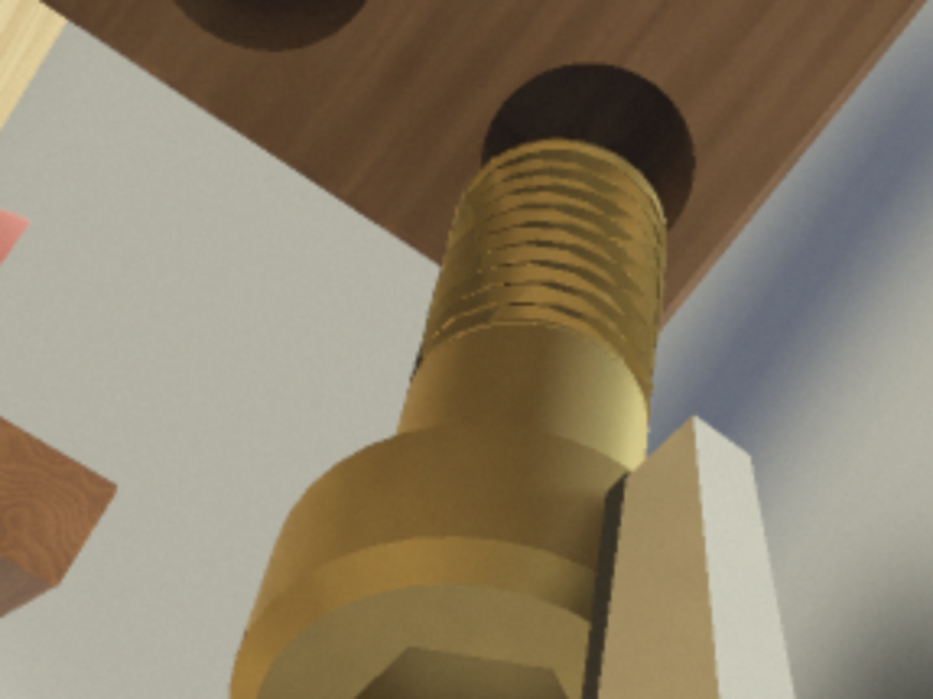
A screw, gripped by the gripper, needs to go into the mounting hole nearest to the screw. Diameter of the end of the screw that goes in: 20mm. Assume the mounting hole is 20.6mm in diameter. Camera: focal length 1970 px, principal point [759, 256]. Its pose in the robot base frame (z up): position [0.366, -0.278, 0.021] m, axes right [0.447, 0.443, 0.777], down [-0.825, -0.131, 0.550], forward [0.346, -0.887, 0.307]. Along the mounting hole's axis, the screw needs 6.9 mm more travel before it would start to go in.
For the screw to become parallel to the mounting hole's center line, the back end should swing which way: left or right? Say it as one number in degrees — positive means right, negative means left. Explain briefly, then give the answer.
Tip at [562, 227]
50 mm back along its center line: [498, 572]
If it were straight, that would be at [583, 467]
The difference has a component of 97.9 px left
At about 14.27 px/mm, that's 97.9 / 14.27 = 6.9 mm
Its back end leans asin(6.9 / 50) = 8° that way, so its tip points right
Final answer: 8

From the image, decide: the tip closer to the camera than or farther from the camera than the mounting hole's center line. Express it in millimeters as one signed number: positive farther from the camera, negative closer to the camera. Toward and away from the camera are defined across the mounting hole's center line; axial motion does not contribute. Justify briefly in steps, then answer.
Tip at [562, 227], mounting hole at [588, 166]
Gap along the axis ≈ 6.9 mm
Pushed straight in, it lands at [560, 203]
Its miss has a component of 34.3 px farther from the camera
Scale that way ≈ 9.86 px/mm
Offset = 34.3 / 9.86 = 3.5 mm
Final answer: 3.5

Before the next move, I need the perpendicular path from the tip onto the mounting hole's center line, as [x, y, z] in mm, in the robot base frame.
[3.8, 2.6, -0.1]

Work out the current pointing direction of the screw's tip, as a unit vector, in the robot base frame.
[0.72, -0.70, -0.01]

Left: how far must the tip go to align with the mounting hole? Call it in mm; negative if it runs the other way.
-3.0

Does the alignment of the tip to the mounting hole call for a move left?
No

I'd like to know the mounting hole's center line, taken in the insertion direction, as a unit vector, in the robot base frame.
[0.55, -0.83, 0.00]

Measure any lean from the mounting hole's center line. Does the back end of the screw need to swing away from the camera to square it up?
No

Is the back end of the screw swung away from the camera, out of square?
Yes
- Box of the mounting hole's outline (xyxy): [480, 62, 695, 266]
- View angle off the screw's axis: 30°
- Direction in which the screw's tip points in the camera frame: [0.01, -0.51, 0.86]
